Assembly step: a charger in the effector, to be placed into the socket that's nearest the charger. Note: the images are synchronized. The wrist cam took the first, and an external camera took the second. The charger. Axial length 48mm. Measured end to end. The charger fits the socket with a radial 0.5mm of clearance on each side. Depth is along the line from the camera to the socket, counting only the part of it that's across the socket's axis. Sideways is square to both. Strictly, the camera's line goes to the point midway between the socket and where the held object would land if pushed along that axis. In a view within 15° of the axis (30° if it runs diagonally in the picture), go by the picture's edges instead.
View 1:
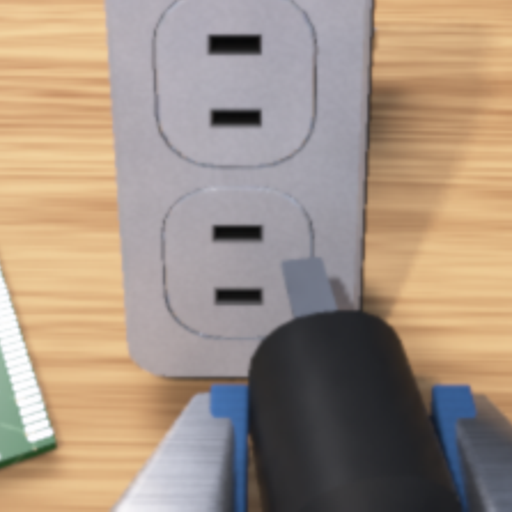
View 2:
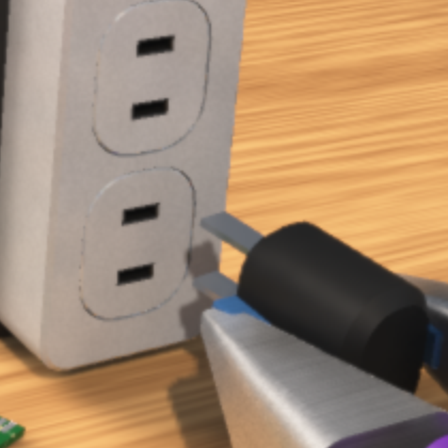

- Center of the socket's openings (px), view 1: [238, 265]
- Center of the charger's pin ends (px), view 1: [300, 293]
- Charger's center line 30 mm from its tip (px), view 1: [341, 453]
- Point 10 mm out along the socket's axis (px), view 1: [236, 307]
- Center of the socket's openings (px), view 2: [138, 244]
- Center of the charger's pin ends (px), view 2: [207, 247]
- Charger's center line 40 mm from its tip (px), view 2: [358, 345]
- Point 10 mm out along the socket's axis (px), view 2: [166, 267]
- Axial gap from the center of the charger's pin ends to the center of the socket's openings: 8.5 mm
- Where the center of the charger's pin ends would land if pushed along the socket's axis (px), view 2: [183, 228]
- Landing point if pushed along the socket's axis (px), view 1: [299, 258]

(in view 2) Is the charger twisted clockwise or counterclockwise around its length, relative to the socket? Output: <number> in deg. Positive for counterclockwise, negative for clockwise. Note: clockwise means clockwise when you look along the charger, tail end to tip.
0

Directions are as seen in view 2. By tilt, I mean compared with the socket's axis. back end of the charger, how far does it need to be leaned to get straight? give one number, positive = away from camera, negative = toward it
-8°

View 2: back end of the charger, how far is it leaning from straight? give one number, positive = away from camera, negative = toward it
+8°

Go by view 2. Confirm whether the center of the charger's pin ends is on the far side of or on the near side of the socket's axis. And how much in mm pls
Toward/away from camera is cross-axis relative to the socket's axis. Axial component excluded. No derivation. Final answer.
Far side, 6.6 mm

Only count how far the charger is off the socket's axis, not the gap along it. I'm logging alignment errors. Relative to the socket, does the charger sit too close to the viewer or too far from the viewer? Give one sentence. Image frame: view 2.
It sits too far from the viewer.

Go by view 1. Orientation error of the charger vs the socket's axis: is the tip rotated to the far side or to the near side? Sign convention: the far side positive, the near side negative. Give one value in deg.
-2

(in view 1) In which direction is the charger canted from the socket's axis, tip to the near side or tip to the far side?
Near side
